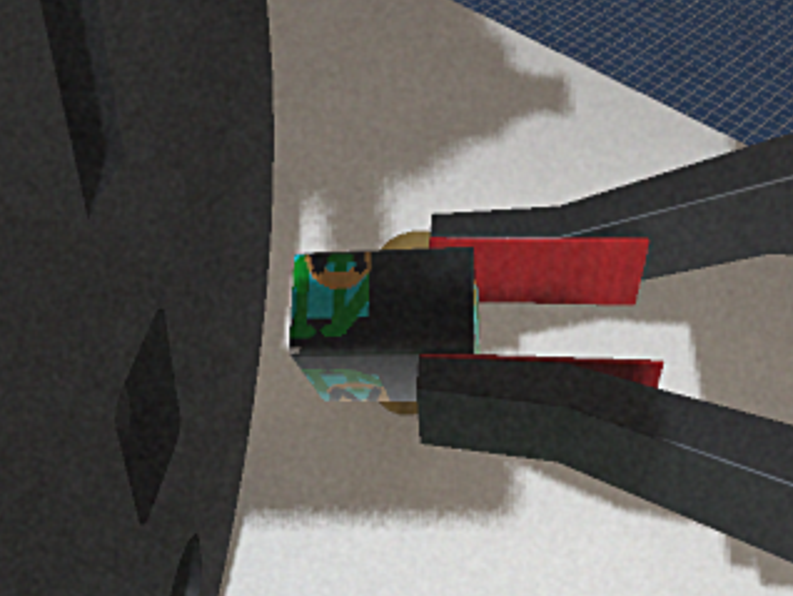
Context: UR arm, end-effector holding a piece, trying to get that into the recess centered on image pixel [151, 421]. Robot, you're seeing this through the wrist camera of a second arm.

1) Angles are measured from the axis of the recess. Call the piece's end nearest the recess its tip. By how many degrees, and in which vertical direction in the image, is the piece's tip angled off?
11° down
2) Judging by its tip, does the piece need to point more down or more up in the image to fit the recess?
up
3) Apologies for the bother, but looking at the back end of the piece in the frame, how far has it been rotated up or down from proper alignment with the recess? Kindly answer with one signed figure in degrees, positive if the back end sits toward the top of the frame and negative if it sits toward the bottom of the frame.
+11°
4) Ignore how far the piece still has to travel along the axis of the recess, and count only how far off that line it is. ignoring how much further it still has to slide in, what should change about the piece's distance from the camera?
make it closer
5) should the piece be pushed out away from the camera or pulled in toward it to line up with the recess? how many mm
pulled in toward the camera, 17.5 mm
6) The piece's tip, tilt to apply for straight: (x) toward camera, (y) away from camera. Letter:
x
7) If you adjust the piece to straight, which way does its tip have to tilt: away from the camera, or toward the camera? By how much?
Toward the camera, 6 degrees
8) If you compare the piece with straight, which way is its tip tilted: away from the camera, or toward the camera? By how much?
Away from the camera, 6 degrees
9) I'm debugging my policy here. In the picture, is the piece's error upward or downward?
Upward
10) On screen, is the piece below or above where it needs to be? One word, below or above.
above
